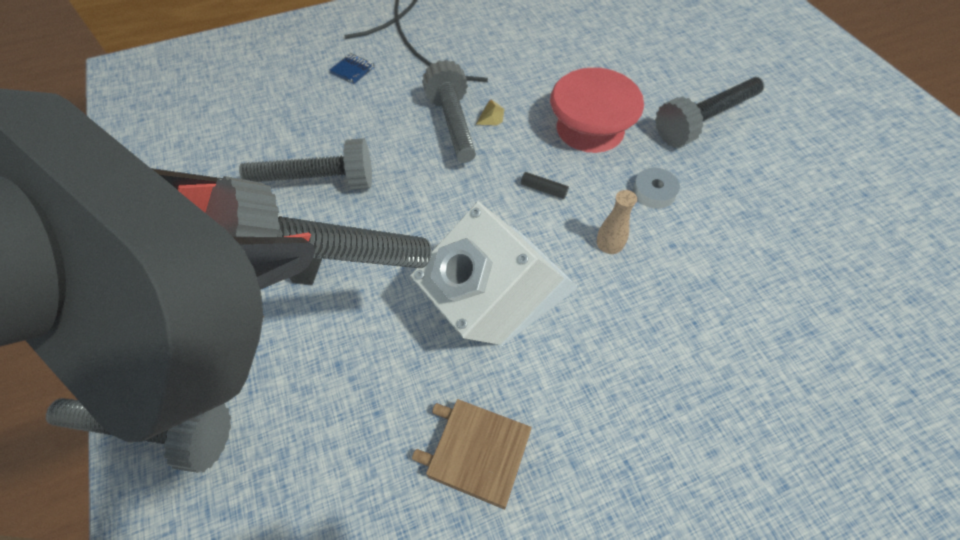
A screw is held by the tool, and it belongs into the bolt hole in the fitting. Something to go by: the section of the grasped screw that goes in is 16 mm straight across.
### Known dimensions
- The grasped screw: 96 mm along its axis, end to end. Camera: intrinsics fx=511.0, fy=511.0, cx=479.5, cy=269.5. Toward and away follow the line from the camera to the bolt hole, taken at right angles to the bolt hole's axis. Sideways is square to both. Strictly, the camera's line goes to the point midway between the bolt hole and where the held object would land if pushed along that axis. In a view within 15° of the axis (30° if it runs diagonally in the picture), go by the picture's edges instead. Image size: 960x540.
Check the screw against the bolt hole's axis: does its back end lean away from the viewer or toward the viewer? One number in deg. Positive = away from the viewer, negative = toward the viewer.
17.3
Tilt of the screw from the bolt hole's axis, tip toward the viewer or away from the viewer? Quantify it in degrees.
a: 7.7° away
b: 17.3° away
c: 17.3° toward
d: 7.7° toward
c
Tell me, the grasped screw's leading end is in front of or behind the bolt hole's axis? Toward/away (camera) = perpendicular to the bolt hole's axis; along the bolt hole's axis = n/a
Behind
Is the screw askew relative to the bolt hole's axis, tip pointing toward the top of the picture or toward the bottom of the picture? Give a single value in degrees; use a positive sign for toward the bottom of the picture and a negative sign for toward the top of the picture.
-13.8
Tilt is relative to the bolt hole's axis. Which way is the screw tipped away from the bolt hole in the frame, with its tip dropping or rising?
rising
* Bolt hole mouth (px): (457, 268)
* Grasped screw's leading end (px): (422, 253)
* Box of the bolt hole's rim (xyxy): [443, 253, 471, 283]
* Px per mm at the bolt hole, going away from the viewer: 1.6
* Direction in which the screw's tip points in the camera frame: [0.70, 0.07, 0.71]
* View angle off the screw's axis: 51.3°
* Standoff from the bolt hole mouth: 32.4 mm
